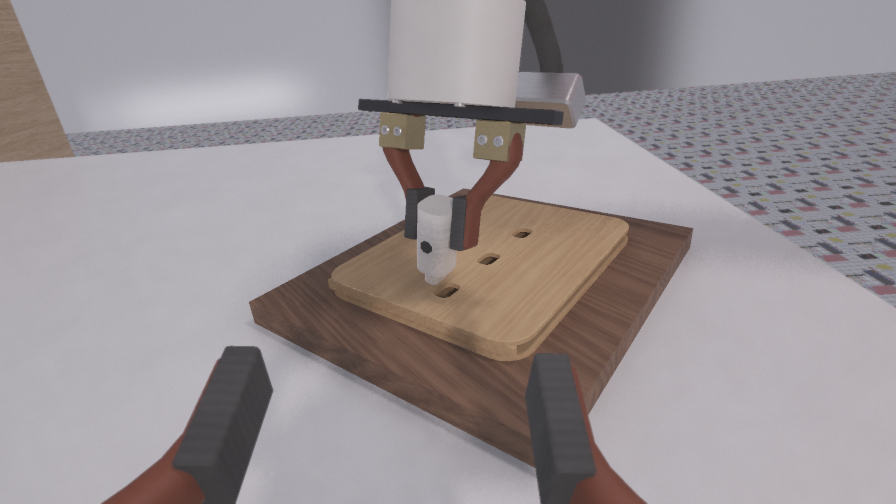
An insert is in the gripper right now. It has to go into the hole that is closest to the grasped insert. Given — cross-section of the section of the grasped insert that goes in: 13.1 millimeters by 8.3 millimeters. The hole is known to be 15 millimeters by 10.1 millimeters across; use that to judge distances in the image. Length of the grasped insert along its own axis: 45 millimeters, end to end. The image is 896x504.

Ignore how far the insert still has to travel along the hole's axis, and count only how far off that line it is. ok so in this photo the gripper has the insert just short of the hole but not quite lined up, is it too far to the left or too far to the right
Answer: too far to the left
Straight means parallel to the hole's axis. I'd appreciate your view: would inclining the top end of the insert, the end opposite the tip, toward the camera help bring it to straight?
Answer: No
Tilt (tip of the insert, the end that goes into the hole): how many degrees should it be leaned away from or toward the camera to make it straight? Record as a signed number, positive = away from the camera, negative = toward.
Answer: -8.6°
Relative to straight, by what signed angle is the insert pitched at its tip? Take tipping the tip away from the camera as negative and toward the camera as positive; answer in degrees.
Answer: -8.6°
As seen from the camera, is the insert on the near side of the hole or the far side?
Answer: far
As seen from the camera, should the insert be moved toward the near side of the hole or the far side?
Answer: near
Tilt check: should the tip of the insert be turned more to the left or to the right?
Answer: right
